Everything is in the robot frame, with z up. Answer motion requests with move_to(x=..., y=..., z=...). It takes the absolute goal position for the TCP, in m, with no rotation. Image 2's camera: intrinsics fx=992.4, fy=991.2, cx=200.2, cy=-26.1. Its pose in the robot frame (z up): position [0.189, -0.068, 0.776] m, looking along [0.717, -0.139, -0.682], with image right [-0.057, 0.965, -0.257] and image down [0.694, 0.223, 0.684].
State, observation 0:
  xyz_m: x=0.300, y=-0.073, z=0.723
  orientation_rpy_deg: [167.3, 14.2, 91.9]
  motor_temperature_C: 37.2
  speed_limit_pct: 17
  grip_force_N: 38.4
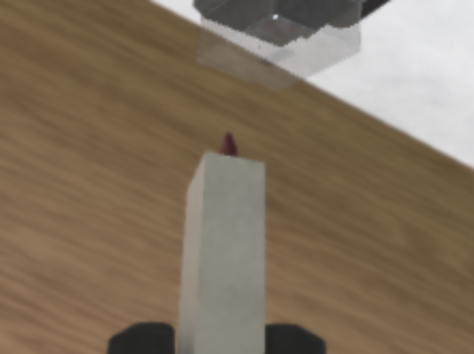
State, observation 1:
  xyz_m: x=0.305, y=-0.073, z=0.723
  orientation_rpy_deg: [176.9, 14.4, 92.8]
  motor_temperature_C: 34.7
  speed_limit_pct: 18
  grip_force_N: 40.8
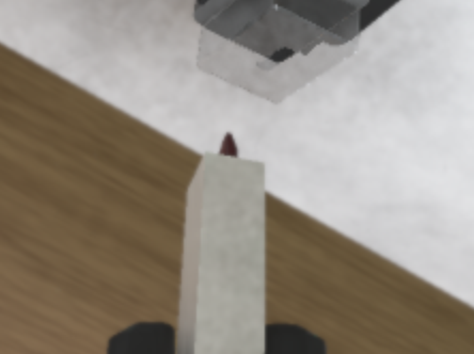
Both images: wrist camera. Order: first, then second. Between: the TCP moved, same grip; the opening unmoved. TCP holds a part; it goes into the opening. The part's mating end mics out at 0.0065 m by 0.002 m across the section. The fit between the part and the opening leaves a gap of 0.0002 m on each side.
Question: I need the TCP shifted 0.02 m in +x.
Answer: move_to(x=0.325, y=-0.073, z=0.723)
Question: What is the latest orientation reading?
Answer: [176.9, 14.4, 92.8]
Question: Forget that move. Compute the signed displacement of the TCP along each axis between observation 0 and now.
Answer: x=0.005, y=0.000, z=0.000
